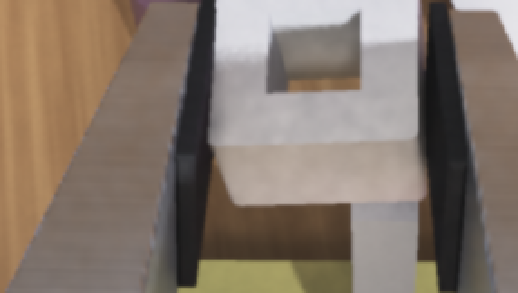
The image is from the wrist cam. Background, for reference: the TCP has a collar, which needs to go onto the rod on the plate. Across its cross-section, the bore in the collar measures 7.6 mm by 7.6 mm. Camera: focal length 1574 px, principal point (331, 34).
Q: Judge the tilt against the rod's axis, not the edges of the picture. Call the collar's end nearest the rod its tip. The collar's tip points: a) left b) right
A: b

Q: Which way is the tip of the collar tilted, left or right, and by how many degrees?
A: Right, 5 degrees

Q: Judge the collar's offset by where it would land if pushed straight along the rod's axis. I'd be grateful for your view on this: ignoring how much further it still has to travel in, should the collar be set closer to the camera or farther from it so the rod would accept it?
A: farther

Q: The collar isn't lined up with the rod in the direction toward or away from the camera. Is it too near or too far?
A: Too near

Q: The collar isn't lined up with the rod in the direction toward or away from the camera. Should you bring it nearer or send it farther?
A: Farther

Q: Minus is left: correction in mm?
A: 4.9 mm

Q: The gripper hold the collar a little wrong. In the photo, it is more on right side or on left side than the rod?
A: Left side
